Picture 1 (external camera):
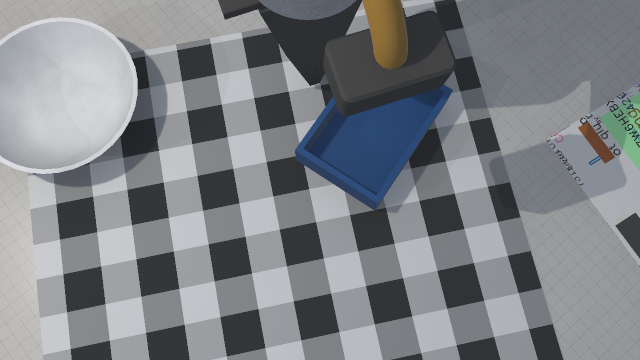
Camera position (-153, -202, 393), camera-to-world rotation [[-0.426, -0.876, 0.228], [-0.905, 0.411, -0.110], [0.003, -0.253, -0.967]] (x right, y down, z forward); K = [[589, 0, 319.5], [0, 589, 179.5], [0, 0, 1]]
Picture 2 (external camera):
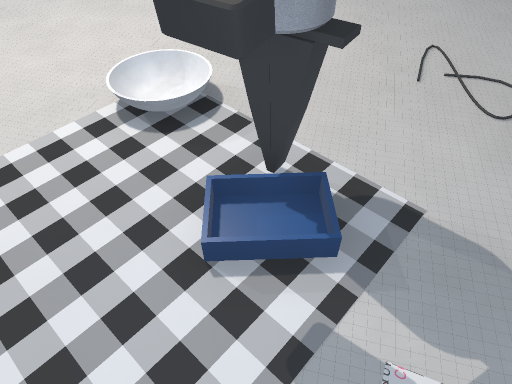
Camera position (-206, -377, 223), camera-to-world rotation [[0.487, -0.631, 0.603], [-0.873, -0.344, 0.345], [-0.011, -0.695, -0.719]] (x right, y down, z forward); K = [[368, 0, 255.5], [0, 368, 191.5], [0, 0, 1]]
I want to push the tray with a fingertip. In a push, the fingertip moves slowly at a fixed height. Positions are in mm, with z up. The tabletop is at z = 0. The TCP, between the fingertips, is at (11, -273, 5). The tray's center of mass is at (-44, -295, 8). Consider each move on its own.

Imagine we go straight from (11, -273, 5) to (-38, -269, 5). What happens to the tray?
It slides, and turns counterclockwise by about 25° (seen from above).

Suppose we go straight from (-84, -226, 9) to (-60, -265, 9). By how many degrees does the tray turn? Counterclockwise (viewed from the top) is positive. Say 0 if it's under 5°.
0

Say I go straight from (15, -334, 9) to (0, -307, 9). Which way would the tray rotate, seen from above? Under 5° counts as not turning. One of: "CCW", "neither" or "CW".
CCW

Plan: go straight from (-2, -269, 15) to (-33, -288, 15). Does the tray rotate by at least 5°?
No

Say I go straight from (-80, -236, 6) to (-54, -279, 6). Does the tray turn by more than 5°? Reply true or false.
false

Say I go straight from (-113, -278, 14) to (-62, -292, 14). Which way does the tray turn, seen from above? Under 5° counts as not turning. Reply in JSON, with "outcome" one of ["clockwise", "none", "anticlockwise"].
{"outcome": "clockwise"}

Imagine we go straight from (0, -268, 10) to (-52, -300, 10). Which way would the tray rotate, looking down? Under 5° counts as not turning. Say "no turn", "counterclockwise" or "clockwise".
no turn

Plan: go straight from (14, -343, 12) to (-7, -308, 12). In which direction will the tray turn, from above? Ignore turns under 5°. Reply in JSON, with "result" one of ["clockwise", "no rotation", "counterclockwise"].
{"result": "counterclockwise"}

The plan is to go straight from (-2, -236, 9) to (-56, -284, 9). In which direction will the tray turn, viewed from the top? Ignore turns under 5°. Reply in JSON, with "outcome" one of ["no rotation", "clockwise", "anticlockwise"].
{"outcome": "anticlockwise"}

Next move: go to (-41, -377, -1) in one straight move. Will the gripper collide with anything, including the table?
Yes.
